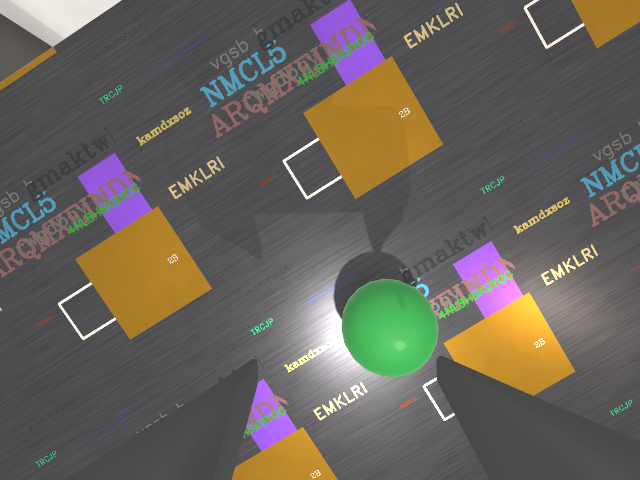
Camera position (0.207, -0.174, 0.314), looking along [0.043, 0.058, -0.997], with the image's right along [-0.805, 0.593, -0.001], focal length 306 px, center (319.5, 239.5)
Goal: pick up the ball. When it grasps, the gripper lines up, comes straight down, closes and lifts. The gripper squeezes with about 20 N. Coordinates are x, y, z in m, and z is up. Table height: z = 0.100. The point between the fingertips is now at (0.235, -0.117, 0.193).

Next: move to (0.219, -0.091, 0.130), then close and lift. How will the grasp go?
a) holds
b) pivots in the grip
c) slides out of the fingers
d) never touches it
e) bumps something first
a

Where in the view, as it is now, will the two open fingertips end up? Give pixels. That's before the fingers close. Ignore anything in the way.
(323, 338) and (442, 336)
